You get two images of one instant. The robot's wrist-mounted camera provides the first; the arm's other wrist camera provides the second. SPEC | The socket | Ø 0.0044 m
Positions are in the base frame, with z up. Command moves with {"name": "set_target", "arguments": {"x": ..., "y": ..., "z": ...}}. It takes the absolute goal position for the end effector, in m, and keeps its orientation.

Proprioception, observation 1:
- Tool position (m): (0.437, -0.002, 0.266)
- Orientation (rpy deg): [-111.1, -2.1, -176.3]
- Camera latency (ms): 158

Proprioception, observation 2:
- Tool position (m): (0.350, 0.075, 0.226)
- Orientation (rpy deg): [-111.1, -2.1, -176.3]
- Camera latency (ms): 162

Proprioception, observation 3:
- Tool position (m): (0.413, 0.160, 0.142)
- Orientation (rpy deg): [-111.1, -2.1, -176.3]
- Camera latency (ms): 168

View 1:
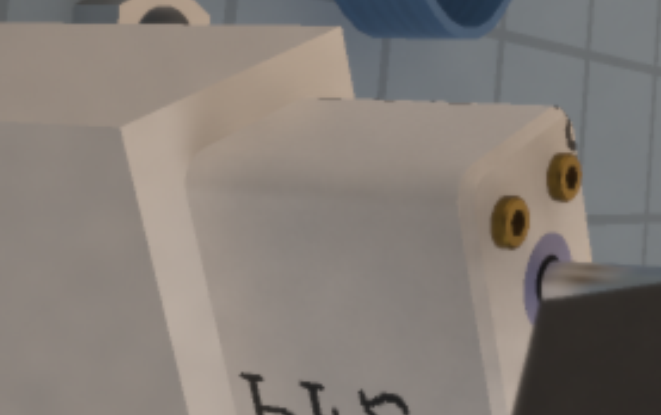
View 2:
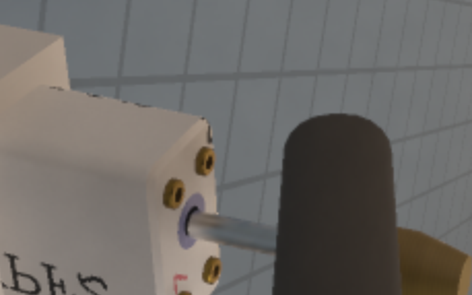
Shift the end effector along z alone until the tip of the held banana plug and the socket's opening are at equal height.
{"name": "set_target", "arguments": {"x": 0.413, "y": 0.160, "z": 0.142}}

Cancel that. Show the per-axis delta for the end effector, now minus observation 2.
(0.063, 0.085, -0.084)
